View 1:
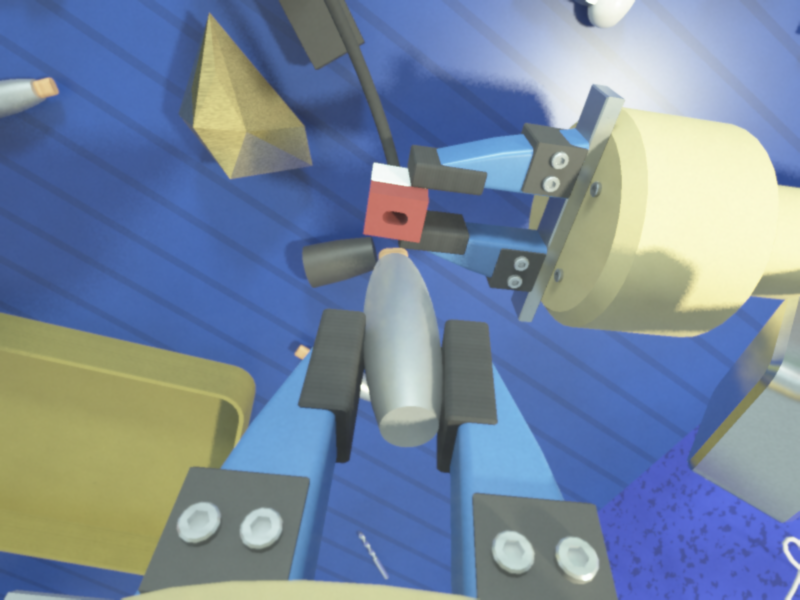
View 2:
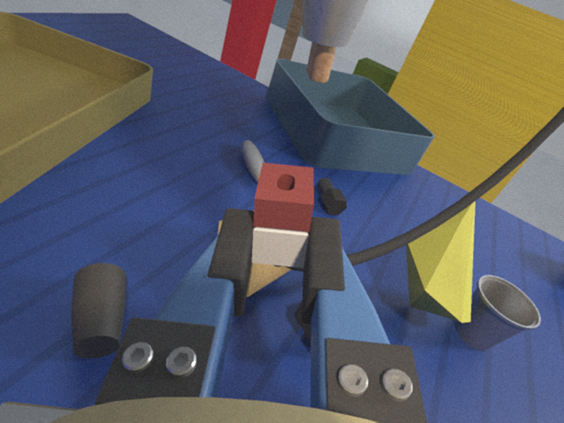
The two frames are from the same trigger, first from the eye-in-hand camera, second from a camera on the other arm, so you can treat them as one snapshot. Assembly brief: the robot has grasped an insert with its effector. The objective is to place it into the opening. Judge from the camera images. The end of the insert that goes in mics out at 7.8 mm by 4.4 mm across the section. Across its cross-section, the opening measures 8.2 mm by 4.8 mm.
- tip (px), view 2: (316, 75)
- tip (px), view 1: (393, 255)
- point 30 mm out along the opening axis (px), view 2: (297, 69)
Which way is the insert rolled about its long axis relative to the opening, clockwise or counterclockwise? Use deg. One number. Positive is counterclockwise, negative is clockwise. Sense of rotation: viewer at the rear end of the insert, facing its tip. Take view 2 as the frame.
12.3
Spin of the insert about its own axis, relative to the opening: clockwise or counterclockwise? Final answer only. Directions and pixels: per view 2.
counterclockwise
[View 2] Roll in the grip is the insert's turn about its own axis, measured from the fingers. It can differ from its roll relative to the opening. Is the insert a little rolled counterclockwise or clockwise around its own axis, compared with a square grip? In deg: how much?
counterclockwise, 6.4°
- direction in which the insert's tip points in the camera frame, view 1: [-0.05, -0.53, 0.85]
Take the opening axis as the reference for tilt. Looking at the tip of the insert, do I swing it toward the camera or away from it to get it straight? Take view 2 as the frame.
Toward
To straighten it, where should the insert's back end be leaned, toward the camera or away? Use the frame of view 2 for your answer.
It should be leaned away from the camera.
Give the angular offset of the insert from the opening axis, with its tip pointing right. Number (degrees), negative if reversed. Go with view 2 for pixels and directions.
-5.3
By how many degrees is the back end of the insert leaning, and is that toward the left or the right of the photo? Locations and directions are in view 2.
5.3°, toward the right.
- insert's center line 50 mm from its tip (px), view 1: (405, 382)
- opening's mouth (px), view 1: (395, 218)
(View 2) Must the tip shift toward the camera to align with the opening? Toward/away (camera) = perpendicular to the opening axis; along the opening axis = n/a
yes
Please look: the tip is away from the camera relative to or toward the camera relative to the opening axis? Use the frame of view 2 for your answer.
away
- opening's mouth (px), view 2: (286, 182)
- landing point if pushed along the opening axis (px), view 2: (302, 182)
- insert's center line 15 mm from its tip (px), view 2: (333, 2)
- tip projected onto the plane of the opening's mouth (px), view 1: (395, 205)
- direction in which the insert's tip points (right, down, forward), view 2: [-0.16, 0.75, 0.64]
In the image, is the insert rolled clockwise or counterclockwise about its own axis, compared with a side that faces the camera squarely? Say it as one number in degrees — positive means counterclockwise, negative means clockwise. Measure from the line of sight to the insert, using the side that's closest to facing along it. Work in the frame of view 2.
17.1
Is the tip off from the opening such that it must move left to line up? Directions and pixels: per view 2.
yes
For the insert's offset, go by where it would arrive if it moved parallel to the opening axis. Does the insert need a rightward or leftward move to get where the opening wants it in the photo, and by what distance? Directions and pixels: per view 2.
Leftward, 4 mm
